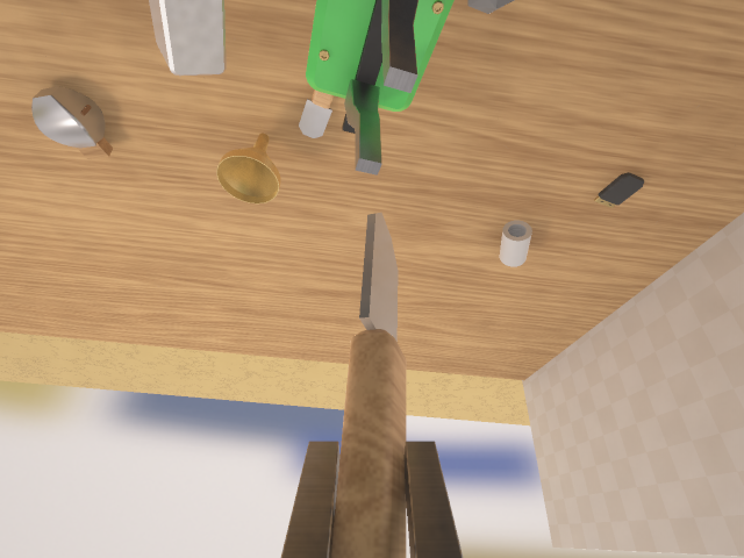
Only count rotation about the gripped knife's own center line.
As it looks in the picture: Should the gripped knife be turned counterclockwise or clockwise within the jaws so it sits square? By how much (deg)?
16° clockwise
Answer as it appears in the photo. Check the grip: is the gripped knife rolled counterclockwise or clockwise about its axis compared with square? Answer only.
Counterclockwise
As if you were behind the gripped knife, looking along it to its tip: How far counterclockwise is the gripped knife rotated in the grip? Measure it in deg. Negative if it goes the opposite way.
16
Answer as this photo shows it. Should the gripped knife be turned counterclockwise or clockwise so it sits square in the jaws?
Clockwise
